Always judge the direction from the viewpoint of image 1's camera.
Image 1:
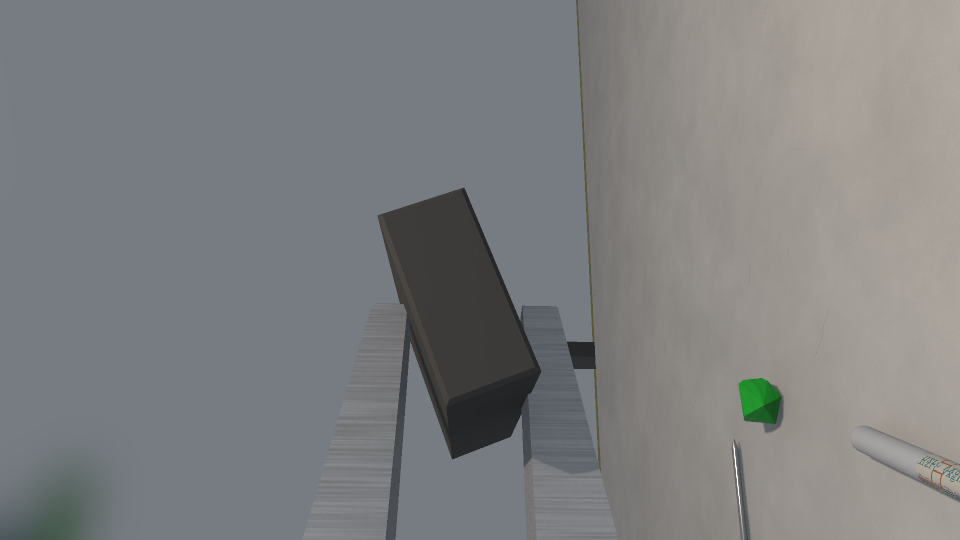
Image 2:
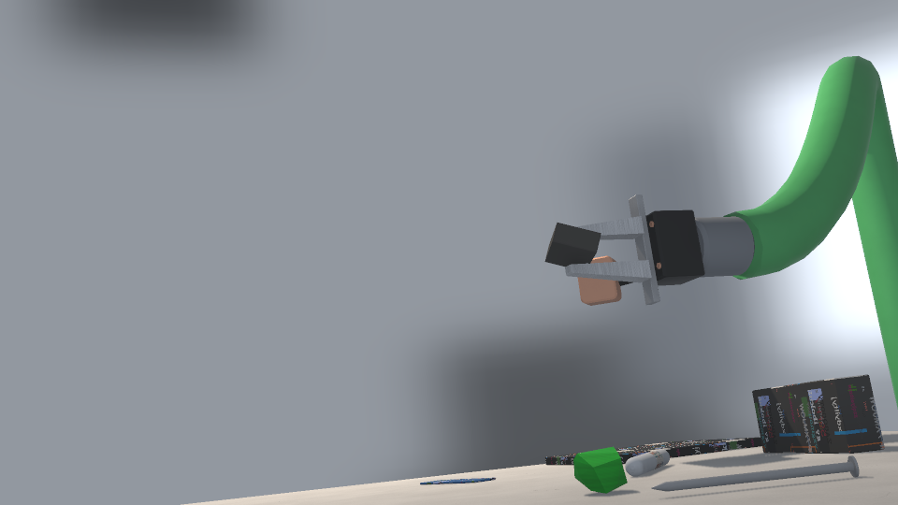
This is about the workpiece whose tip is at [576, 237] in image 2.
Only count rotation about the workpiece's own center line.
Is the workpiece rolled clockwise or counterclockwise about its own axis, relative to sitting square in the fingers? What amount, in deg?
21° counterclockwise
